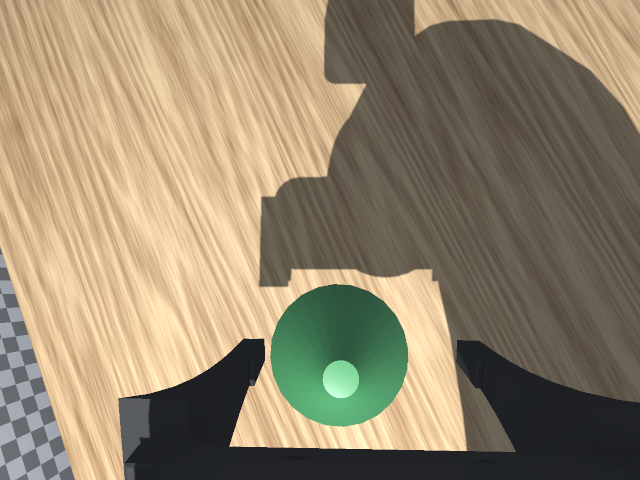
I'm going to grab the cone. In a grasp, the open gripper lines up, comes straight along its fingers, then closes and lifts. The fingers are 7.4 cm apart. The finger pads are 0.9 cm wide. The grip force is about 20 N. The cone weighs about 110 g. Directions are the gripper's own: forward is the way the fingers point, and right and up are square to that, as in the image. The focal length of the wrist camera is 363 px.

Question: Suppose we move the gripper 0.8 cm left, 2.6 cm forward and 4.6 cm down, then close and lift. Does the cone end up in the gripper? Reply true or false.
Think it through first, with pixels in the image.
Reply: Open fingertips: (262, 417) and (417, 419)
Their height above the table: 3.3 cm
Way in: clear.
The fingers overlap it by 0.2 cm from their tips.
They only catch its edge, so the first finger pushes it aside.
Answer: false
